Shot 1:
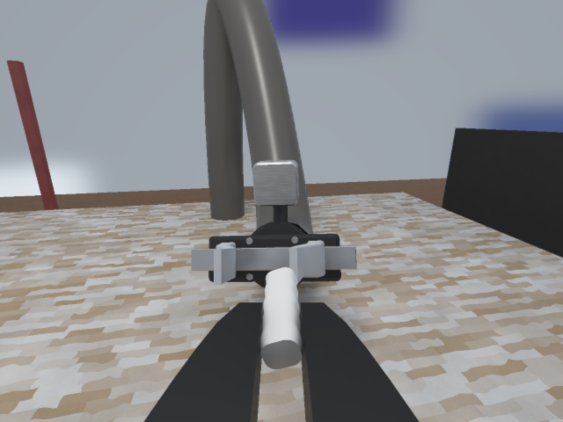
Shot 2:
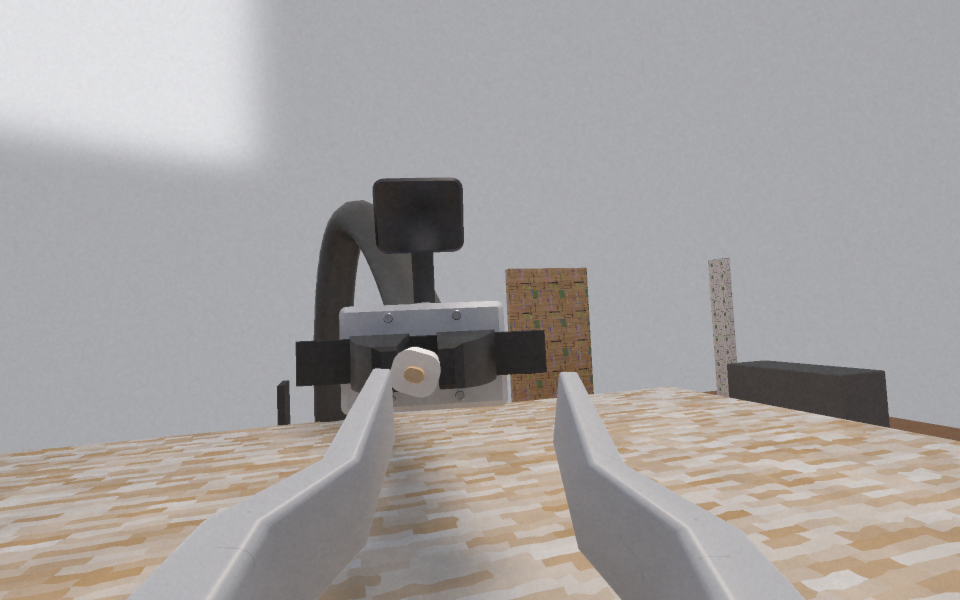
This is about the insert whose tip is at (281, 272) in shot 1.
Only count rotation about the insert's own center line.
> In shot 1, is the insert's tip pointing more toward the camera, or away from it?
away

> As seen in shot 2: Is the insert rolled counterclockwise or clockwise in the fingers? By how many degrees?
19° clockwise
